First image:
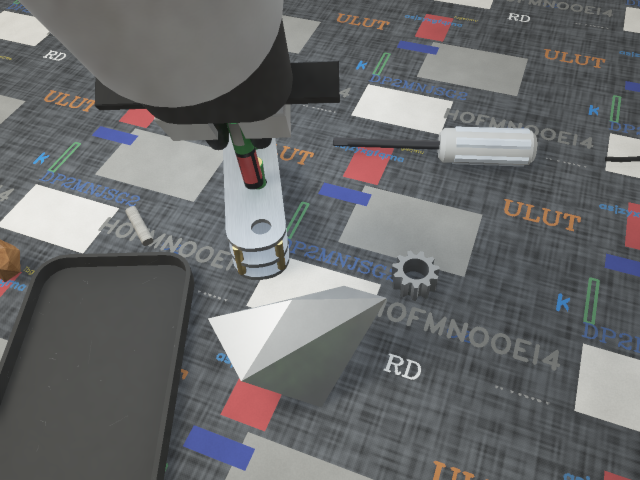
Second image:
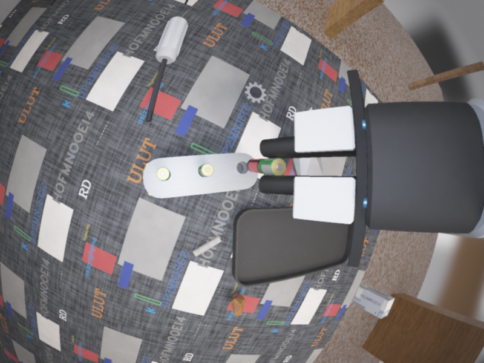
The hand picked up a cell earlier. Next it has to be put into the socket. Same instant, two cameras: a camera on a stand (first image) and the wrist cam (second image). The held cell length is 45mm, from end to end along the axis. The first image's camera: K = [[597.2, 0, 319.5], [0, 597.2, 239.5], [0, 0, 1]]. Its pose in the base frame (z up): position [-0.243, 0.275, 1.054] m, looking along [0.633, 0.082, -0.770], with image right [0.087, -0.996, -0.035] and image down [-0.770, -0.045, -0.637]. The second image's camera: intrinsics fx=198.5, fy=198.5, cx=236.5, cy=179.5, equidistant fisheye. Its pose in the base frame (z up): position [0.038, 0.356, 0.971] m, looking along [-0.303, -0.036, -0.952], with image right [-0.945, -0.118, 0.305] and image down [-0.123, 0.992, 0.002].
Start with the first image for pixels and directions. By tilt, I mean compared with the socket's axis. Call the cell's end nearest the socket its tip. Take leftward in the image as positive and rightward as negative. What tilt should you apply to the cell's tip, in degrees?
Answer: 4°

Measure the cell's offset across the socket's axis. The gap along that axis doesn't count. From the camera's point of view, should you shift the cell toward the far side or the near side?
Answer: The near side
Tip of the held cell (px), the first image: [254, 183]
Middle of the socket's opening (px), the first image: [261, 226]
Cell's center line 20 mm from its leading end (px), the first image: [246, 154]
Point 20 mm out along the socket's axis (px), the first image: [257, 202]
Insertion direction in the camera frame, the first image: [0.03, 0.64, 0.77]
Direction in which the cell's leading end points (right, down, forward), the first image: [0.12, 0.66, 0.74]
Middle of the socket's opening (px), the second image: [242, 167]
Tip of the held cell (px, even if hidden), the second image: [252, 165]
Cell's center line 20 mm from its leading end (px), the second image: [262, 166]
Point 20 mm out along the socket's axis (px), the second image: [250, 166]
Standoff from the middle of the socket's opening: 32.2 mm
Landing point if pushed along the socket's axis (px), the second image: [239, 167]
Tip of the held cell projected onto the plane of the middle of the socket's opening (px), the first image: [260, 222]

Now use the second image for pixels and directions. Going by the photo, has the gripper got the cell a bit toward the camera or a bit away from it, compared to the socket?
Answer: A bit toward the camera, 2.9 mm.

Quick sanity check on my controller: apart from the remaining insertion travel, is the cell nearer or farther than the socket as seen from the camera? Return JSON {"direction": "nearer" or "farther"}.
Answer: {"direction": "nearer"}
